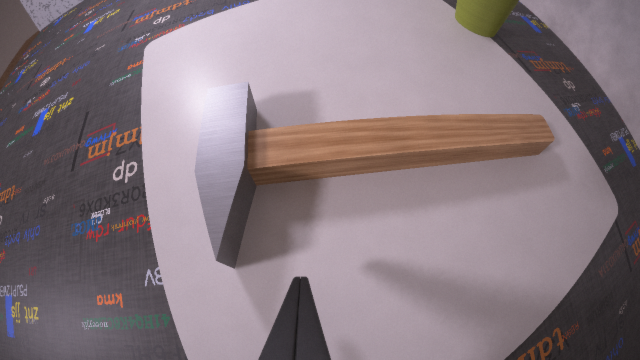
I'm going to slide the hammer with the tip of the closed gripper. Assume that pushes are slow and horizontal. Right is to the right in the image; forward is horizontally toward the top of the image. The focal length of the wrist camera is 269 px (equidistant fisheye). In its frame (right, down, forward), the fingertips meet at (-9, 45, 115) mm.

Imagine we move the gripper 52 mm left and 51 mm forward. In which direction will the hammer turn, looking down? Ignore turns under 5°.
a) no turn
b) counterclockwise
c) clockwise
c

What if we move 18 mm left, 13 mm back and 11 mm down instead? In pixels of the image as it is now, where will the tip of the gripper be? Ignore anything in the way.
(265, 305)
